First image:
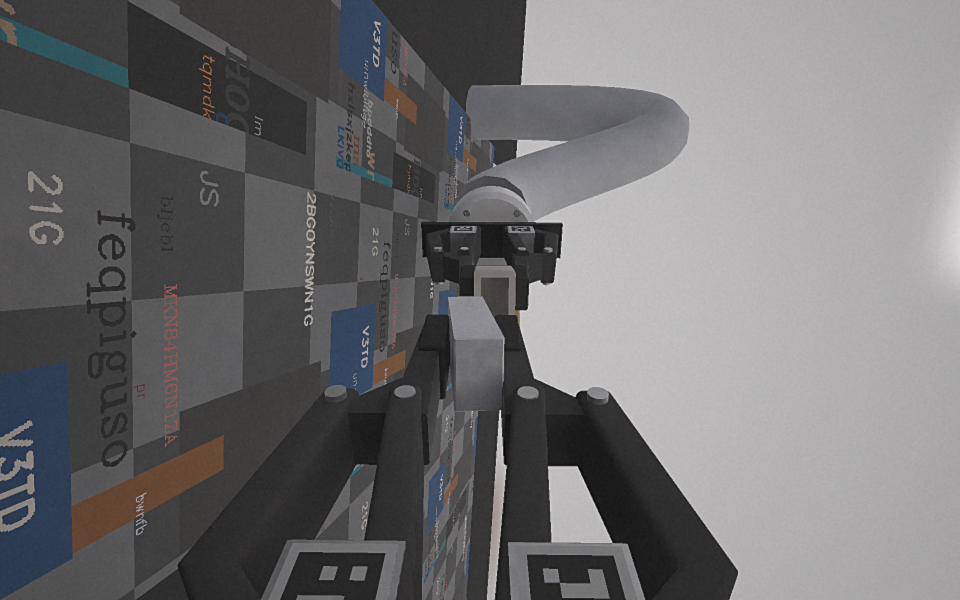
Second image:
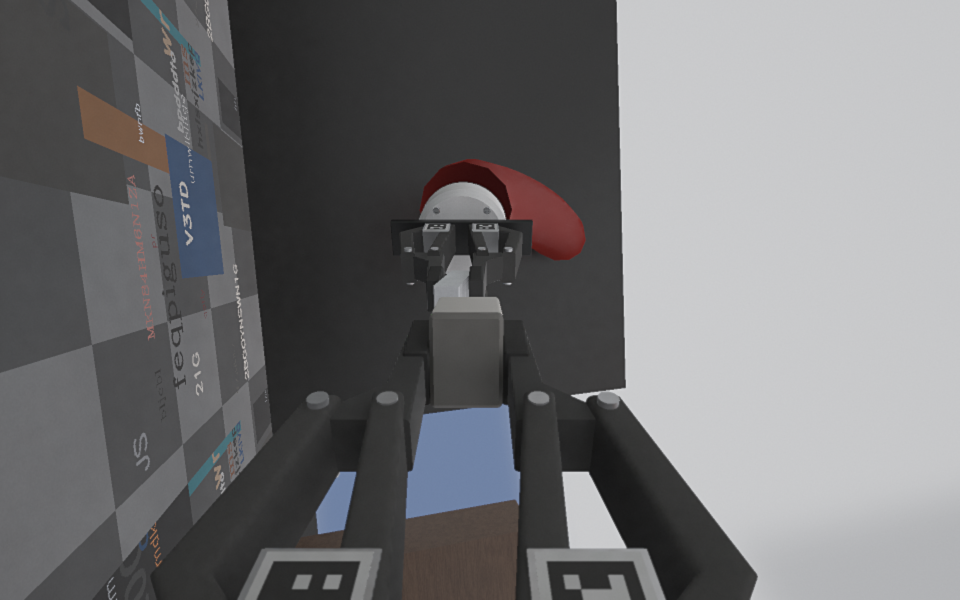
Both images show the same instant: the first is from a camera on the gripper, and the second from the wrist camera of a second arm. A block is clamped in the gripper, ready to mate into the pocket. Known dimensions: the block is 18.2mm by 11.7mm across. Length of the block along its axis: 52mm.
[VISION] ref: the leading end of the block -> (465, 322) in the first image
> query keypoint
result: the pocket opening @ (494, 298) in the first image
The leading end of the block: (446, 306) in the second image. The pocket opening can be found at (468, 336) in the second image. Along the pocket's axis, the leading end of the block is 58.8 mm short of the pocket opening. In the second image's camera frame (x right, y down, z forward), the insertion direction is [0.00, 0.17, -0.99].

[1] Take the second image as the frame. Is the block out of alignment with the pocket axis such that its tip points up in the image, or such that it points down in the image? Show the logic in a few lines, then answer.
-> Tip at (446, 306)
50 mm back along its center line: (462, 287)
If it were straight, that would be at (452, 289)
The difference has a component of 2.9 px up in the image
At about 1.77 px/mm, that's 2.9 / 1.77 = 1.6 mm
Its rear end leans asin(1.6 / 50) = 2° that way, so its tip points down in the image
=> down

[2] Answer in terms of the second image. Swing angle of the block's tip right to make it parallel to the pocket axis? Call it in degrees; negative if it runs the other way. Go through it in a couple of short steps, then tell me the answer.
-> Tip at (446, 306)
50 mm back along its center line: (462, 287)
If it were straight, that would be at (452, 289)
The difference has a component of 9.4 px right
At about 1.79 px/mm, that's 9.4 / 1.79 = 5.3 mm
Its rear end leans asin(5.3 / 50) = 6° that way, so its tip points left
=> 6

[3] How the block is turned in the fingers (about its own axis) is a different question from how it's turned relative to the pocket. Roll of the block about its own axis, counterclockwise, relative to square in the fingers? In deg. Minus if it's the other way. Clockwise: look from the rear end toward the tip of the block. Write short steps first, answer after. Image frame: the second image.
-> Across its tip, its midline runs from (433, 305) to (459, 306)
Square in the fingers, that would run from (433, 305) to (459, 306)
So it's rolled about 0°
=> 0

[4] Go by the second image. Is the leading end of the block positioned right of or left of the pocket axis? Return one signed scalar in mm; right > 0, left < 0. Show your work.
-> Tip at (446, 306), pocket at (468, 336)
Gap along the axis ≈ 58.8 mm
Pushed straight in, it lands at (433, 338)
Its miss has a component of 35.1 px left
Scale that way ≈ 3.06 px/mm
Offset = 35.1 / 3.06 = 11.5 mm
=> -11.5
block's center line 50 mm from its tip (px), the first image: (478, 371)
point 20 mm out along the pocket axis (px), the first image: (495, 305)
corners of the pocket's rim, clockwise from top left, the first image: (480, 277), (508, 277), (508, 318), (480, 318)
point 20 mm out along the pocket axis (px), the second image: (470, 323)
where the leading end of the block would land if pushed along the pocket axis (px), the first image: (470, 296)

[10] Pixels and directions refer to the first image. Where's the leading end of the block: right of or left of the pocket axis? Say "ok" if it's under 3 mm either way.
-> left

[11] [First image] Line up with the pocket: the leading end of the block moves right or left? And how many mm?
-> right, 11.5 mm
